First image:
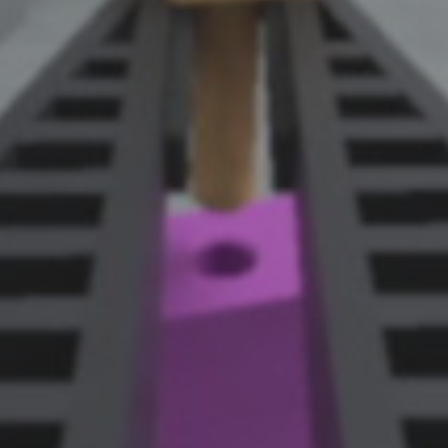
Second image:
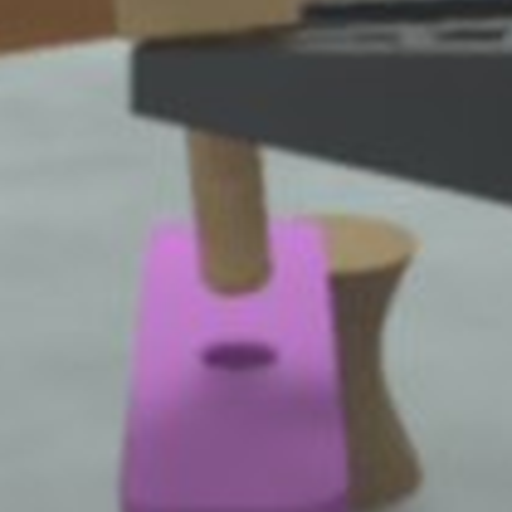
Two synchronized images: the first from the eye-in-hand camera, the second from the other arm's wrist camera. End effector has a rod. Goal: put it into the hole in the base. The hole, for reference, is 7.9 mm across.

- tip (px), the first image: (222, 205)
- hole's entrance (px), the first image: (222, 257)
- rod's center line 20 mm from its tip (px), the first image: (227, 46)
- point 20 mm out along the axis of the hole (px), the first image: (220, 107)
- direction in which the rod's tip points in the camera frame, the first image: [-0.03, 0.97, 0.24]
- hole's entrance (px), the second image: (238, 353)
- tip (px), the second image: (237, 289)
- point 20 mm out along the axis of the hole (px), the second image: (235, 169)
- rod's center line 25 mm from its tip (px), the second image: (214, 51)
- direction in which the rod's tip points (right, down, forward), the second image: [0.10, 0.96, 0.25]
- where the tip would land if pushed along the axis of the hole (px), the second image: (238, 353)
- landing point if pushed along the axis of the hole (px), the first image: (222, 257)

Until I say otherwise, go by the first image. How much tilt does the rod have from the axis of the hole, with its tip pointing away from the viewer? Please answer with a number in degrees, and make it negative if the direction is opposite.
-5

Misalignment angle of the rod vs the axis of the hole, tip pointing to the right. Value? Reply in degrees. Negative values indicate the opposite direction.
-2

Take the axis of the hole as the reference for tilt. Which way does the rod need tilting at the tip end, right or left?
Right

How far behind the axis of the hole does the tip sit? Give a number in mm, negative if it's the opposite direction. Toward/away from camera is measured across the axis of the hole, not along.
0.0

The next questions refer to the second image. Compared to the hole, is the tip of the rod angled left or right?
Right.

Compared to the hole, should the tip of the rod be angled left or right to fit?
Left.
